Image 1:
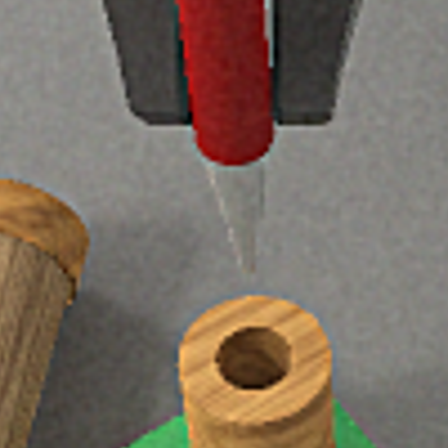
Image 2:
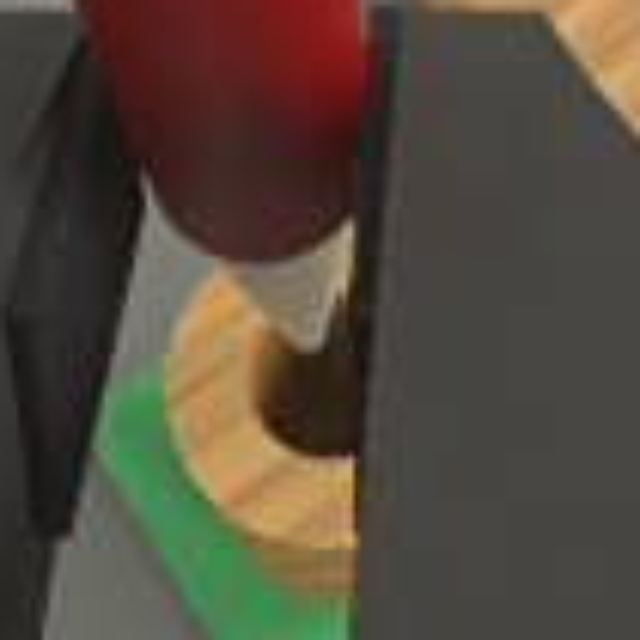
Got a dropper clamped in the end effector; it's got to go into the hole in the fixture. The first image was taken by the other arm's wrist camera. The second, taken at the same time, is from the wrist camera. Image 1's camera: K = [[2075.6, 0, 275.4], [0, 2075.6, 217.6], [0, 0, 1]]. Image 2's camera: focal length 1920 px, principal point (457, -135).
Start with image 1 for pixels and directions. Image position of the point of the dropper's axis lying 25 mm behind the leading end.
(237, 163)

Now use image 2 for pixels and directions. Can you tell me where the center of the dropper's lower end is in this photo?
(308, 335)

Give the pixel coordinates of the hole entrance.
(330, 374)

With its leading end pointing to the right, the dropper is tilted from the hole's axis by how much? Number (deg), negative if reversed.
0

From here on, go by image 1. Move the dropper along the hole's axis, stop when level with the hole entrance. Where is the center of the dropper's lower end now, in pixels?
(255, 346)

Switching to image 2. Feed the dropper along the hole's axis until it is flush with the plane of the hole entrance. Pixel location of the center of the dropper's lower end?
(327, 405)

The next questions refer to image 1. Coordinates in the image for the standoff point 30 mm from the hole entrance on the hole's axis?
(242, 240)

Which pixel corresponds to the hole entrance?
(254, 358)

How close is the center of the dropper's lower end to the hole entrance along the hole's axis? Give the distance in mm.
20 mm

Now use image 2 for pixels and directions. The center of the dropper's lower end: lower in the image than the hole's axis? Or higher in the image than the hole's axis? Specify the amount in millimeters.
Lower, 2 mm

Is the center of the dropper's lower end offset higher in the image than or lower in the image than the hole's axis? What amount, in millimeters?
Lower, 2 mm

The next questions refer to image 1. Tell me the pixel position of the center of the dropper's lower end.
(248, 268)

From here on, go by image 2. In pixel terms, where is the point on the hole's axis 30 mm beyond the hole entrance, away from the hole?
(299, 256)

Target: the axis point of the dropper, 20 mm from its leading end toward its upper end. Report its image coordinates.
(281, 231)

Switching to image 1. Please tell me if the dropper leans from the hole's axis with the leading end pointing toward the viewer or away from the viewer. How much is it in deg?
Away, 2°

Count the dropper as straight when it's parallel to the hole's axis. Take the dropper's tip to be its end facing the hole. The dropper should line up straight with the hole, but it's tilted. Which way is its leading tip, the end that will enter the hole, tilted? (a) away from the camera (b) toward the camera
a
